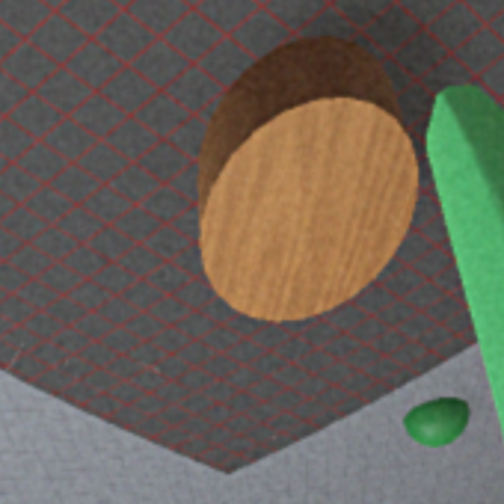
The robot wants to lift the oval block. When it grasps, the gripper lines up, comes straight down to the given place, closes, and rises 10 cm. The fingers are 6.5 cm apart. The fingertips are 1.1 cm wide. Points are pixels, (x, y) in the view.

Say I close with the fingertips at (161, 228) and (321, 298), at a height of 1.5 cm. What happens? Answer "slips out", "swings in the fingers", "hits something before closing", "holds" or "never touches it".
slips out
